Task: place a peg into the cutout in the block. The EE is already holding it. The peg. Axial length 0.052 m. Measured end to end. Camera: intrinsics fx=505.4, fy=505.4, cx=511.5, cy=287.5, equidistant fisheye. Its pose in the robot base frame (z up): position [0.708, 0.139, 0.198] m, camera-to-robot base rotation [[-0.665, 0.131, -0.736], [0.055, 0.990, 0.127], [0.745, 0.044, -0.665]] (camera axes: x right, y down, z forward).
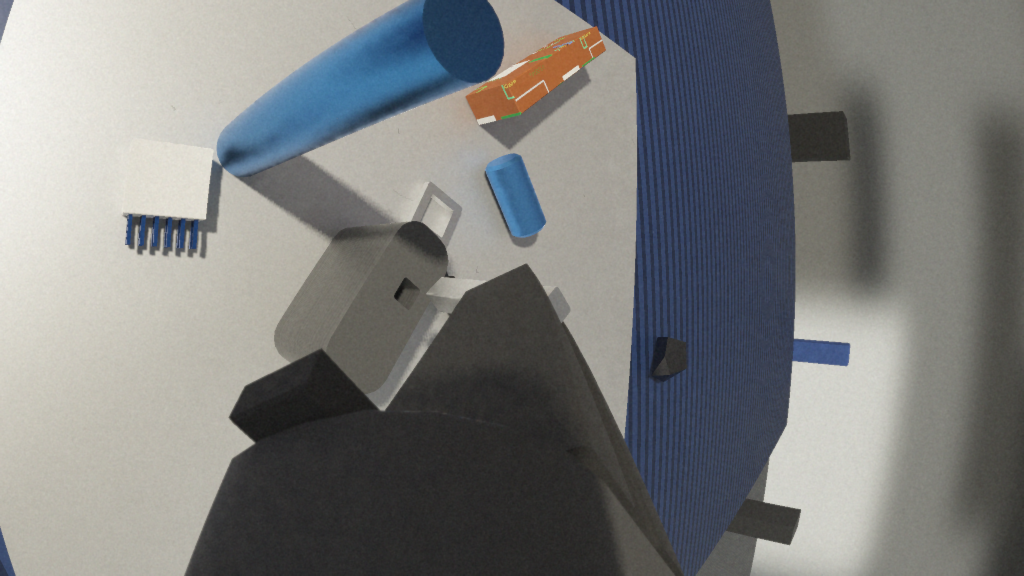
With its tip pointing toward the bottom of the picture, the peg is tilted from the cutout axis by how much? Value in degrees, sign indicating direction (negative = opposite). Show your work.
Tip at (441, 294)
50 mm back along its center line: (548, 308)
If it were straight, that would be at (564, 304)
The difference has a component of 5.5 px toward the bottom of the picture
At about 3.86 px/mm, that's 5.5 / 3.86 = 1.4 mm
Its back end leans asin(1.4 / 50) = 2° that way, so its tip points toward the top of the picture
=> -2
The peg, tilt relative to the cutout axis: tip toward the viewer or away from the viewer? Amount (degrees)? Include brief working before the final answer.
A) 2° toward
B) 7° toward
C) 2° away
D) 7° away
Tip at (441, 294)
50 mm back along its center line: (548, 308)
If it were straight, that would be at (564, 304)
The difference has a component of 14.5 px toward the viewer
At about 2.29 px/mm, that's 14.5 / 2.29 = 6.3 mm
Its back end leans asin(6.3 / 50) = 7° that way, so its tip points away from the viewer
=> D
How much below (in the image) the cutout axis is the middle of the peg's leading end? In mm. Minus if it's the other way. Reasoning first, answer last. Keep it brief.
Tip at (441, 294), cutout at (407, 293)
Gap along the axis ≈ 22.4 mm
Pushed straight in, it lands at (401, 291)
Its miss has a component of 2.1 px toward the top of the picture
Scale that way ≈ 2.74 px/mm
Offset = 2.1 / 2.74 = 0.8 mm
=> -0.8
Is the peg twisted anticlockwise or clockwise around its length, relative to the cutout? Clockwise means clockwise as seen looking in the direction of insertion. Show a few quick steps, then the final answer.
Across its tip, its midline runs from (432, 303) to (449, 285)
Matched to the cutout, that would run from (434, 305) to (448, 283)
So it's rolled about 12° clockwise
=> Clockwise
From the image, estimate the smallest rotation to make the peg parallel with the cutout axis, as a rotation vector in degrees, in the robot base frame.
[0, -7, 0]
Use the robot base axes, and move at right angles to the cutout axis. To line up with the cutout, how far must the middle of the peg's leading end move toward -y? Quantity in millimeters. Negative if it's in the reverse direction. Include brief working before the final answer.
Move toward the bottom of the picture ≈ 0.8 mm, along [0.21, 0.98, 0.00]
Move away from the viewer ≈ 2.6 mm, along [-0.98, 0.21, 0.00]
y: 0.8 × 0.98 + 2.6 × 0.21 = 1.3 mm
=> -1.3
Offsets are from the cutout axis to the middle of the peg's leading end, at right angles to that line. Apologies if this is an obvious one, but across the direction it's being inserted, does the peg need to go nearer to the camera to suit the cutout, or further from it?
further
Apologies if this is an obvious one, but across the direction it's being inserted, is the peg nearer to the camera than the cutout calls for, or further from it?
nearer
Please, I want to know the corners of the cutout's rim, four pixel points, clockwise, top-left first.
(405, 276), (421, 290), (409, 311), (392, 296)
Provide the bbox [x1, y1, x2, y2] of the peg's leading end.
[425, 275, 456, 312]
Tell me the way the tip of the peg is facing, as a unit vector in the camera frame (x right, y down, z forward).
[-0.65, -0.06, 0.75]
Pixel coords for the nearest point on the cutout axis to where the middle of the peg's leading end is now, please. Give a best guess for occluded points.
(446, 297)
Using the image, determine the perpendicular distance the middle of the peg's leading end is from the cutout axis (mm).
2.7 mm
